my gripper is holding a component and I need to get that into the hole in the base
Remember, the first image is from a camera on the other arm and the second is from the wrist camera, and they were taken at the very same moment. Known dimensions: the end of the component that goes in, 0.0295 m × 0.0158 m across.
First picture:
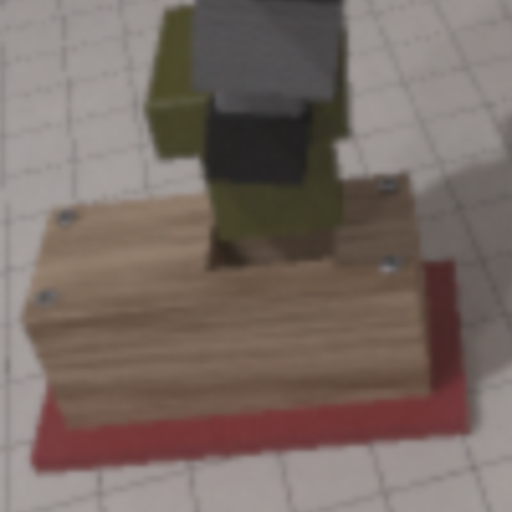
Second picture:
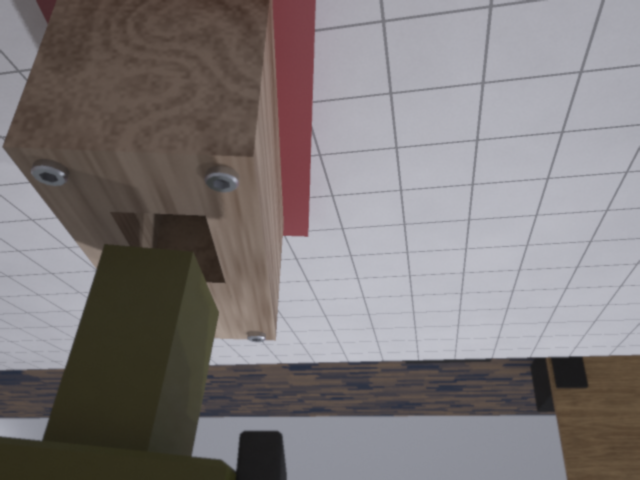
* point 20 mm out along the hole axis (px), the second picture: (159, 343)
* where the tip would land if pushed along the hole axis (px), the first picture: (288, 239)
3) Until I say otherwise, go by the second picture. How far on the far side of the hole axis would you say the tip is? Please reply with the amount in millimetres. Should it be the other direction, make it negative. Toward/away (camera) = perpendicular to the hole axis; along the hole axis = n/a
-4
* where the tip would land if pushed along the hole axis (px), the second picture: (175, 243)
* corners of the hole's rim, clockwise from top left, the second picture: (109, 211), (205, 215), (225, 283), (150, 280)
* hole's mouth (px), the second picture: (174, 251)
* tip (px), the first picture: (282, 213)
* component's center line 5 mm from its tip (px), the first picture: (279, 197)
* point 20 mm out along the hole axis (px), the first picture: (257, 178)
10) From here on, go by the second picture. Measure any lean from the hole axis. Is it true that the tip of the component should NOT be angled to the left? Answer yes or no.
no
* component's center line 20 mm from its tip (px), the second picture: (143, 383)
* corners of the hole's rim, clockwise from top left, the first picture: (212, 220), (336, 207), (336, 258), (205, 271)
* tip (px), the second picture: (168, 282)
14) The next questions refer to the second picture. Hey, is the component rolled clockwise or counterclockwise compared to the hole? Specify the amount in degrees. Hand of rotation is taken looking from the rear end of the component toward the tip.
counterclockwise, 1.5°
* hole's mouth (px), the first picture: (272, 239)
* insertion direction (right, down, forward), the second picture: [0.03, -0.88, 0.47]
